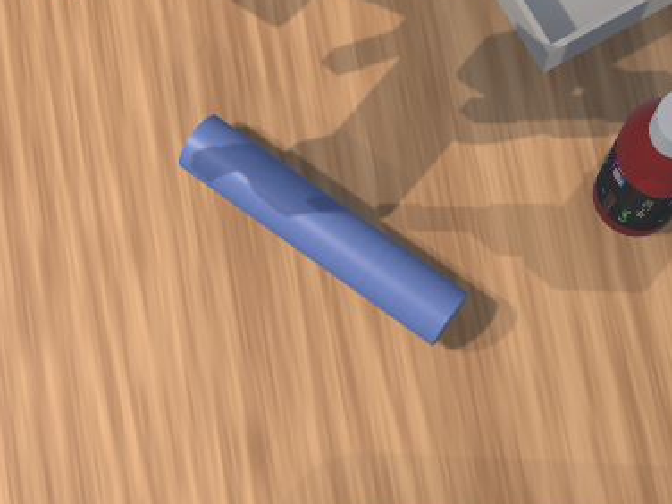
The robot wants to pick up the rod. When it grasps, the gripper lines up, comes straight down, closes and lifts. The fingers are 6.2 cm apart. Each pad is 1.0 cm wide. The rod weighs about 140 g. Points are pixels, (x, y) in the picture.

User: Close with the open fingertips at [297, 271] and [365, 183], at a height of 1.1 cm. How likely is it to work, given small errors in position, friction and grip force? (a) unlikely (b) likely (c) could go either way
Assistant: b
